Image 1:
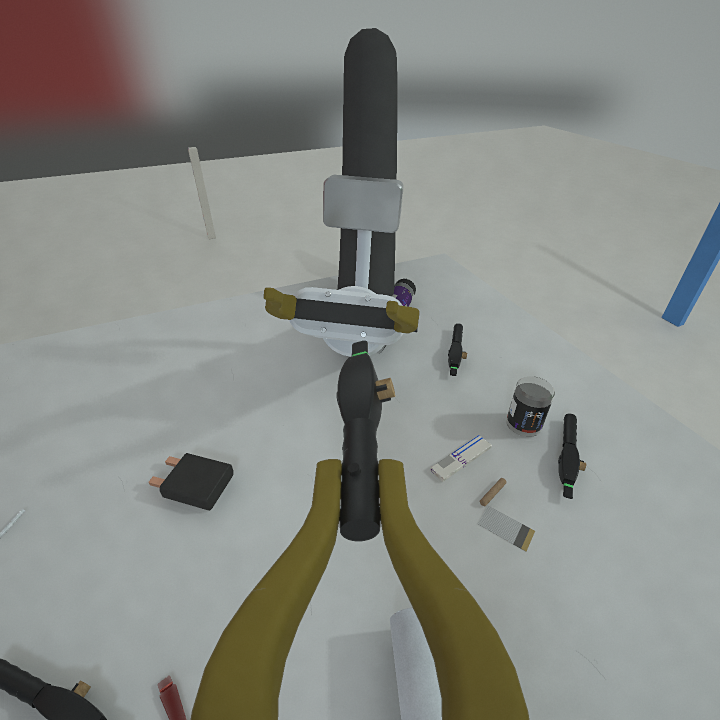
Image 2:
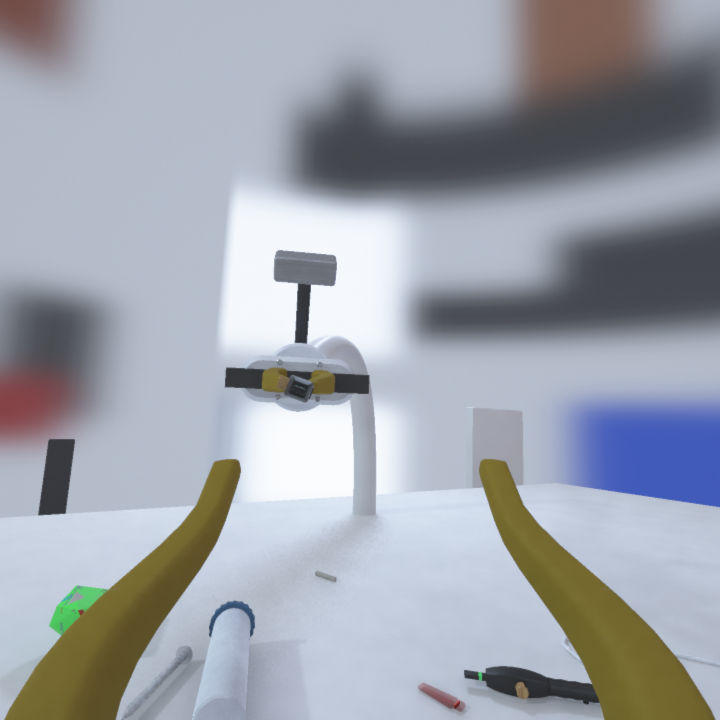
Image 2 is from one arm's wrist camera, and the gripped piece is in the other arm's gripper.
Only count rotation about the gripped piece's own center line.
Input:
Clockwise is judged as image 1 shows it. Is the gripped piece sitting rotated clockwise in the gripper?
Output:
No
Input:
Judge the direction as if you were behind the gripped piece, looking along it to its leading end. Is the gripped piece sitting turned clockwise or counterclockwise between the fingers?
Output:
Counterclockwise
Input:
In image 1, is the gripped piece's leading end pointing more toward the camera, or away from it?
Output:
Away
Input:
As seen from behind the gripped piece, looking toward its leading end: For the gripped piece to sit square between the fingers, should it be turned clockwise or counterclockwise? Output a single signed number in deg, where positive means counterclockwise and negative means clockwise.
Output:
-17
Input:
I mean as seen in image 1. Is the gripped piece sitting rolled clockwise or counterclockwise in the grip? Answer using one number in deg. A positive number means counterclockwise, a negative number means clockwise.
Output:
17
